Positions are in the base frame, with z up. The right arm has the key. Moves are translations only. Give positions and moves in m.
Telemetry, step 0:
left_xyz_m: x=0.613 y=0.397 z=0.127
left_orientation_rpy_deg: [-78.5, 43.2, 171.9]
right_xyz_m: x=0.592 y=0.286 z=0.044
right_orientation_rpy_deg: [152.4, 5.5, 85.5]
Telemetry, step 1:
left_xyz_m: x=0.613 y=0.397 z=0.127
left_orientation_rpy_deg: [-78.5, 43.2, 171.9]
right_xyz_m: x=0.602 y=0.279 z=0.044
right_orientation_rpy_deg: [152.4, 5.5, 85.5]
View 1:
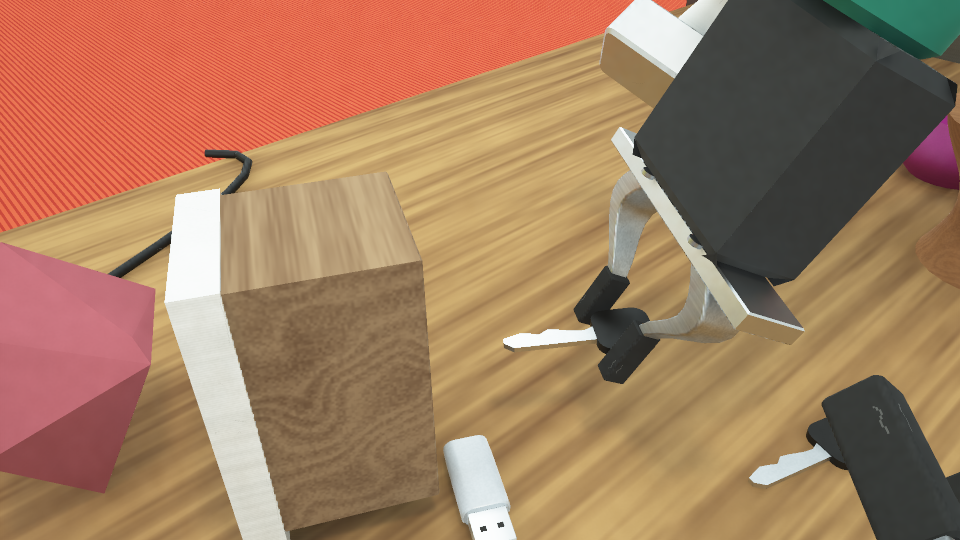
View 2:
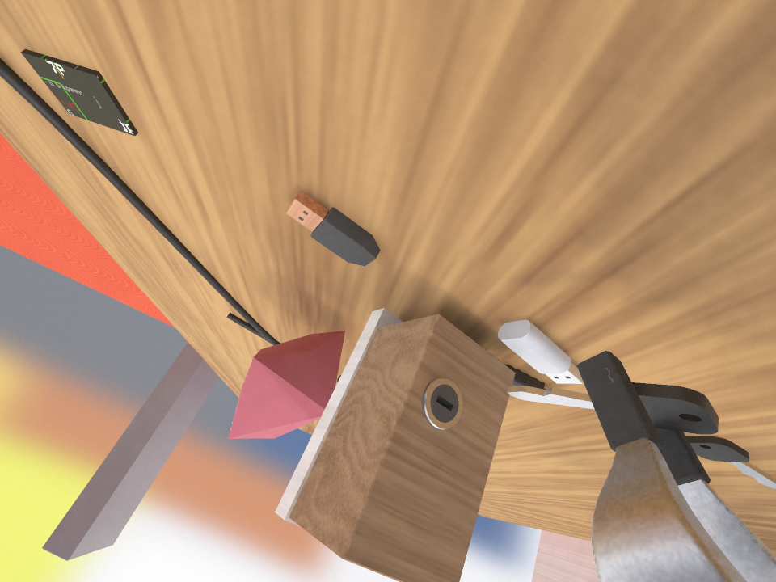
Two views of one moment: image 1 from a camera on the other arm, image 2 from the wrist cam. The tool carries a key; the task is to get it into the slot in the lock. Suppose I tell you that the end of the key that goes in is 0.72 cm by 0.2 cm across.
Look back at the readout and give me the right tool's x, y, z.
x=0.602 y=0.279 z=0.044
